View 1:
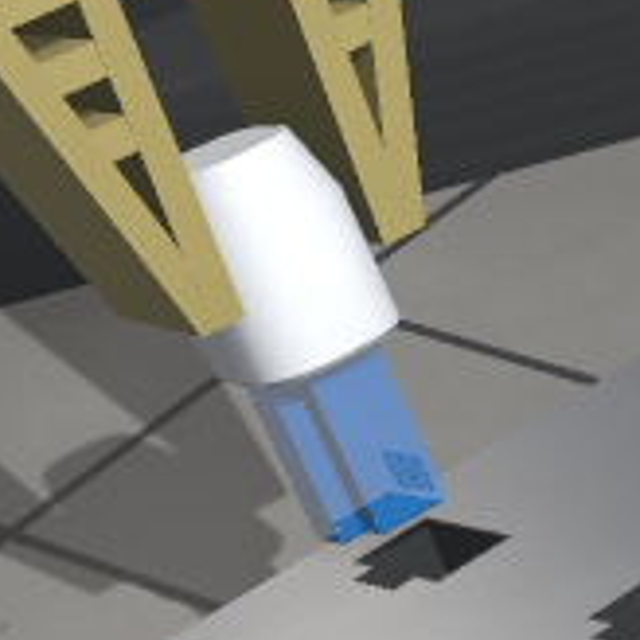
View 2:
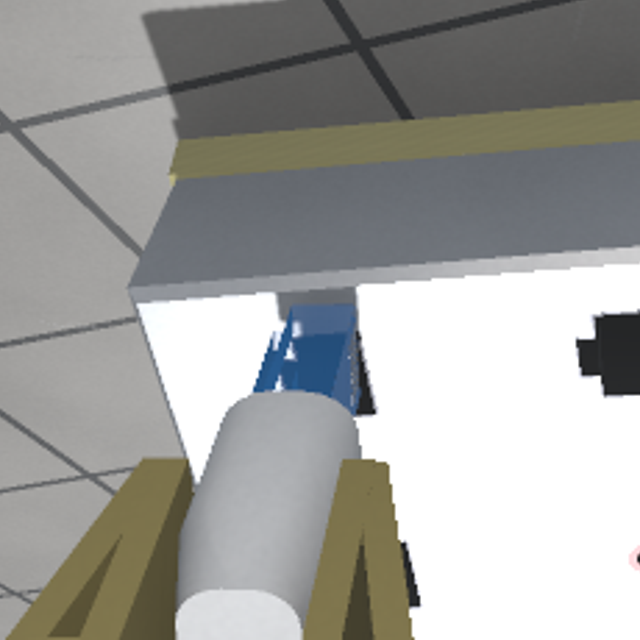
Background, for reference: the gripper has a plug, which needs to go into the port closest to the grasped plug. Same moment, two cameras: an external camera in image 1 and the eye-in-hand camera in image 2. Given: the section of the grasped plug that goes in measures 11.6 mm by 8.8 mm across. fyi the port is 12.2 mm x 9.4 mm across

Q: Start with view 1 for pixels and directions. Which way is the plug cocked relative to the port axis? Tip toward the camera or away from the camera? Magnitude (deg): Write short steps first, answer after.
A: If it were straight, the plug would be seen about 70° from end-on
It's seen about 76° from end-on
Its back end leans 76 - 70 = 6° away from the camera, so its tip points toward the camera
So: 6° toward

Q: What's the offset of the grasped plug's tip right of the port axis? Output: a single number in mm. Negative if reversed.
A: -2.3

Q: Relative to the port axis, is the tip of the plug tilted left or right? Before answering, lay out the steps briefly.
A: Tip at x=386, y=513
30 mm back along its center line: x=233, y=187
If it were straight, that would be at x=252, y=188
The difference has a component of 17.8 px left
At about 12.63 px/mm, that's 17.8 / 12.63 = 1.4 mm
Its back end leans asin(1.4 / 30) = 3° that way, so its tip points right
So: Right

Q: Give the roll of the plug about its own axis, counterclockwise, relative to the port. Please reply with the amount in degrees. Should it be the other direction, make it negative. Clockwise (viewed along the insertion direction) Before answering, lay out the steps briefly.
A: Across its tip, its midline runs from x=342, y=537 to x=430, y=488
Matched to the port, that would run from x=344, y=538 to x=427, y=488
So it's rolled about 6° clockwise
So: -6

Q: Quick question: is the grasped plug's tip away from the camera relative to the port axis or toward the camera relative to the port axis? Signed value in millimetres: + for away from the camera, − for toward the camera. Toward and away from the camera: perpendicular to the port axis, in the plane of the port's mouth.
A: +6.2

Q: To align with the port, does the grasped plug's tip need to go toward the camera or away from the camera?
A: Toward
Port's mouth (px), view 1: x=431, y=549
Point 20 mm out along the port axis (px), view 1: x=343, y=333
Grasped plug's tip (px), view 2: x=326, y=348
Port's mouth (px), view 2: x=335, y=377
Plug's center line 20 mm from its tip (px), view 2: x=281, y=510
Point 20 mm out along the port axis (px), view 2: x=296, y=554
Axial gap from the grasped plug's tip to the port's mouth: 2.2 mm
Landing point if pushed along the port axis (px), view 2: x=330, y=332
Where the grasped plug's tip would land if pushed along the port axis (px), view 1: x=395, y=535
